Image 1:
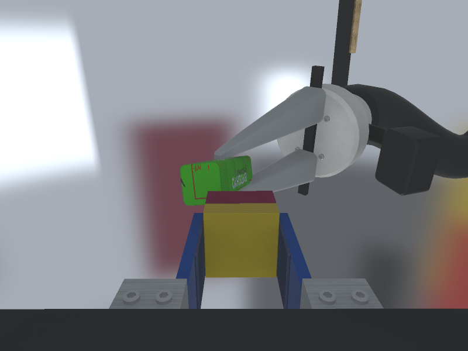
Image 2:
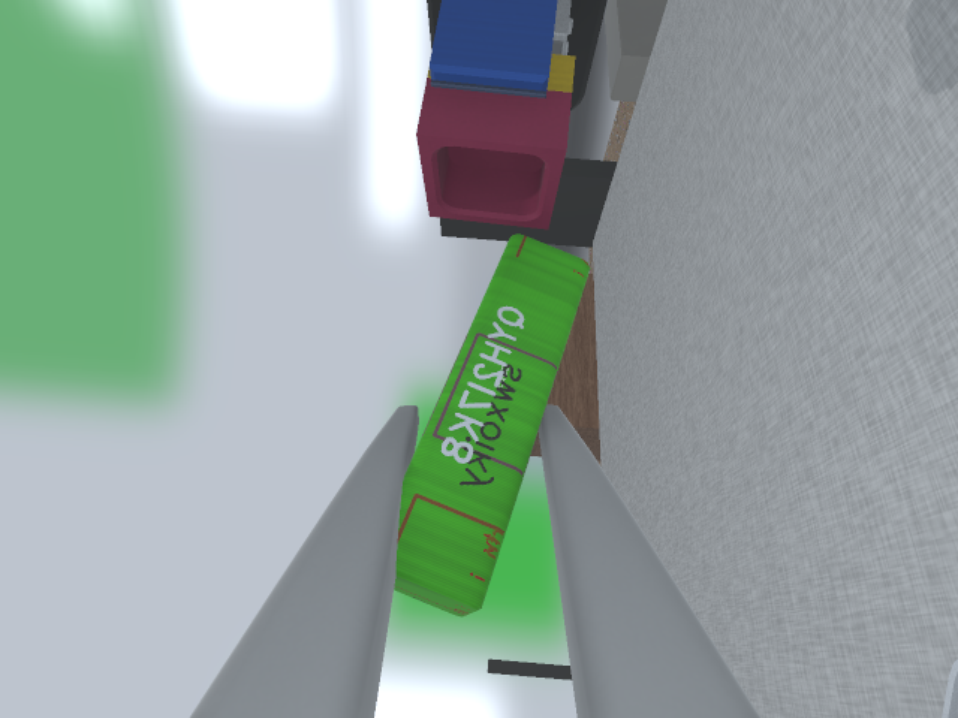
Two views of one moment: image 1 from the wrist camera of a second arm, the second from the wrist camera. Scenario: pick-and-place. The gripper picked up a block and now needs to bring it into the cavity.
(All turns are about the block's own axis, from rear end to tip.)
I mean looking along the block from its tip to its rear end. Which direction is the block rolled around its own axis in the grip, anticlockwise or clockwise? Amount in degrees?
12° anticlockwise
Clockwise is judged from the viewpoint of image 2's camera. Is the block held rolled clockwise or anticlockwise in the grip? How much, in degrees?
12° clockwise
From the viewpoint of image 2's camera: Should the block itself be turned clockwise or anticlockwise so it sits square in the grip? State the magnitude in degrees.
12° anticlockwise
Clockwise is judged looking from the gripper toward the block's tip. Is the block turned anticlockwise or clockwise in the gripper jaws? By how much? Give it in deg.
12° clockwise
